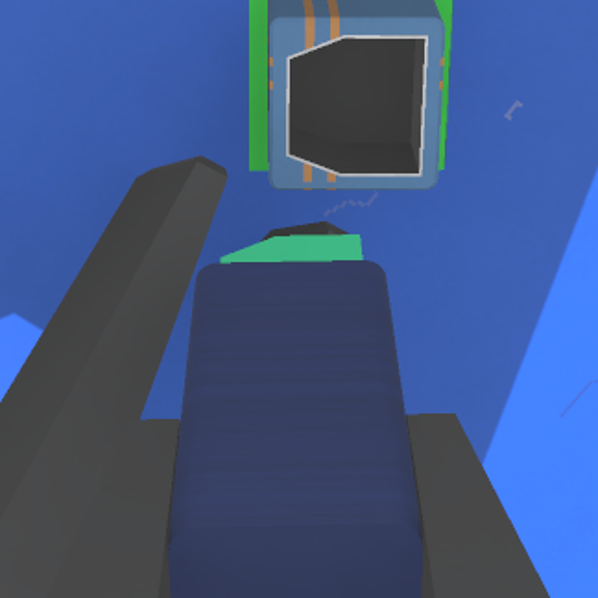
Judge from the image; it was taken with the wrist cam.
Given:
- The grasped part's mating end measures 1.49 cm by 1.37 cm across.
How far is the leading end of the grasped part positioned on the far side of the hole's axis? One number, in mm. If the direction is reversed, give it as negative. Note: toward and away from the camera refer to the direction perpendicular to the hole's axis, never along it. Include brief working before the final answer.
Tip at (291,301), hole at (355,107)
Gap along the axis ≈ 16.4 mm
Pushed straight in, it lands at (286,233)
Its miss has a component of 117.4 px further from the camera
Scale that way ≈ 8.55 px/mm
Offset = 117.4 / 8.55 = 13.7 mm
=> 13.7
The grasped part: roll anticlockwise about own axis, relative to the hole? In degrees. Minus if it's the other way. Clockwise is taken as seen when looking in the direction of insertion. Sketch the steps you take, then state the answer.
Across its tip, its midline runs from (222,303) to (359,300)
Matched to the hole, that would run from (222,301) to (359,301)
So it's rolled about 1° anticlockwise
=> 1
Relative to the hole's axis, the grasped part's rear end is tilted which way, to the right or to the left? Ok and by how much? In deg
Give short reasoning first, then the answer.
Tip at (291,301)
30 mm back along its center line: (294,469)
If it were straight, that would be at (301,466)
The difference has a component of 8.0 px to the left
At about 12.06 px/mm, that's 8.0 / 12.06 = 0.7 mm
Its rear end leans asin(0.7 / 30) = 1° that way, so its tip points to the right
=> Left, 1°
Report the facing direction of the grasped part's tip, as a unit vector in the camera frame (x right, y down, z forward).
[-0.03, -0.41, 0.91]
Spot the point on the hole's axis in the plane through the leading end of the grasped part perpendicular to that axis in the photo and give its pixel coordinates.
(367,164)
